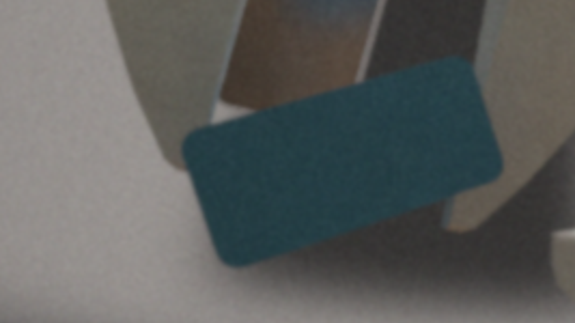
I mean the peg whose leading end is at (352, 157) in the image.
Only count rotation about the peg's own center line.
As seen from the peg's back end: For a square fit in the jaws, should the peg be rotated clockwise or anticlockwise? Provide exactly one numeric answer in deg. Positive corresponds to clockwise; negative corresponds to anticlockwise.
-31.7
